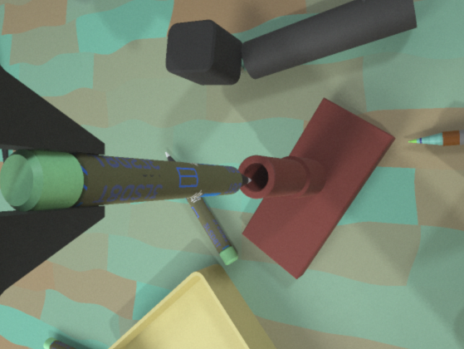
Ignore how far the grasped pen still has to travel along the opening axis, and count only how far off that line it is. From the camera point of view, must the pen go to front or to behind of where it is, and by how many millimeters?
To front, 2.5 mm
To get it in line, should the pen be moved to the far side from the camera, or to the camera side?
To the camera side, 2.5 mm.
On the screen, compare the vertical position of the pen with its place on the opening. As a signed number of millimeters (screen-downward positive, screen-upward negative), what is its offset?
+1.4 mm
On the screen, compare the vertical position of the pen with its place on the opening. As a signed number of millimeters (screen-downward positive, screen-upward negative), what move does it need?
-1.4 mm
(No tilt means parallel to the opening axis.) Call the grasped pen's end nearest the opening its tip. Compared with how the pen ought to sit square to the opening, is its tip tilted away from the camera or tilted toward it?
Away from the camera
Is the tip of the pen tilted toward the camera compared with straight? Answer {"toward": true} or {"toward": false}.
{"toward": false}
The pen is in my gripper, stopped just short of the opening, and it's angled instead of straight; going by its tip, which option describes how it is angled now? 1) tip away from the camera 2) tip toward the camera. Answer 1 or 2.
1
